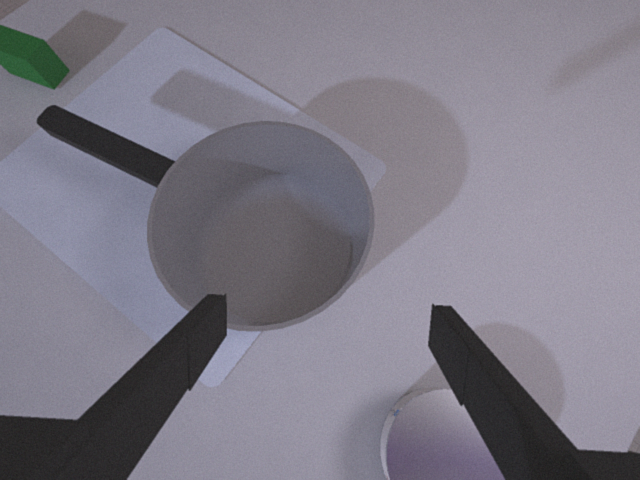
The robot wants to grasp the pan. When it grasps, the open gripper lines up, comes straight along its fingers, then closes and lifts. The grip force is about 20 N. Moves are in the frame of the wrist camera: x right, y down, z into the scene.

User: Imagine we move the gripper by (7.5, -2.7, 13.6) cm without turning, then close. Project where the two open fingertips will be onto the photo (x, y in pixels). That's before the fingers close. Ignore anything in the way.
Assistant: (374, 241) and (477, 245)

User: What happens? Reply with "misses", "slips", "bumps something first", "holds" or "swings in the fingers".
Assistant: bumps something first

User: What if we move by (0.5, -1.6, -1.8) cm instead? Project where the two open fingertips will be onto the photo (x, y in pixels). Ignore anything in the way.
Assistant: (227, 277) and (461, 288)

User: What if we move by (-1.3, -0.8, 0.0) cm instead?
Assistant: (191, 294) and (394, 303)

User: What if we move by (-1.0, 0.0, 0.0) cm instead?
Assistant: (200, 314) and (403, 324)

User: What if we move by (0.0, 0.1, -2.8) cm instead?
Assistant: (203, 335) and (457, 348)

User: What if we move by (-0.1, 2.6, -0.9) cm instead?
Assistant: (217, 392) and (434, 404)

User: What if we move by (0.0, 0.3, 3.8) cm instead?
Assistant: (246, 304) and (405, 312)

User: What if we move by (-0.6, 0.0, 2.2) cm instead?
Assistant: (224, 304) and (399, 313)

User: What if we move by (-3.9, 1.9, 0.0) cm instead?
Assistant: (124, 364) and (325, 375)
